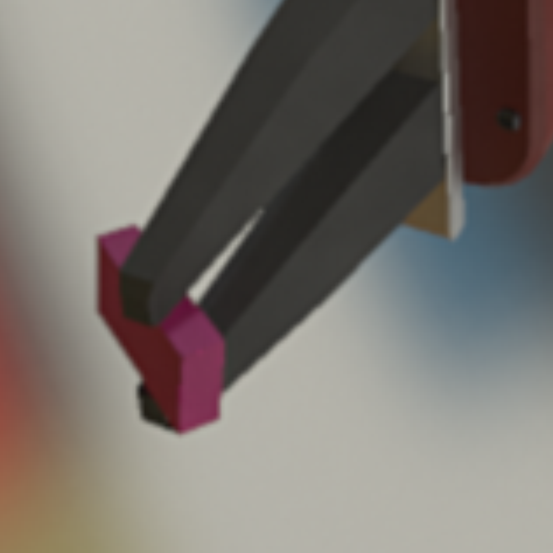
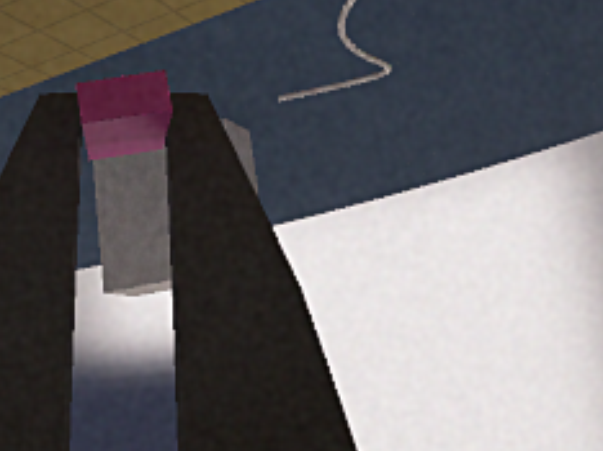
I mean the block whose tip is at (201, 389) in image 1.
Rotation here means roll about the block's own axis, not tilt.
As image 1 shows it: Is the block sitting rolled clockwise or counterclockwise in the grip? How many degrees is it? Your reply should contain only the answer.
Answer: Clockwise, 9 deg
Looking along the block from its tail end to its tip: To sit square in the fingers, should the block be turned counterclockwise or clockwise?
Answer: Clockwise
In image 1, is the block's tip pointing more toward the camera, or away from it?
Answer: Toward
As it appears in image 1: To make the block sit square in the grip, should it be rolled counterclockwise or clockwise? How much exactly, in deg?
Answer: Counterclockwise, 9 deg
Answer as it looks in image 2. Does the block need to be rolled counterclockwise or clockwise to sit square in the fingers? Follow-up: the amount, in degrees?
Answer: Clockwise, 9 deg
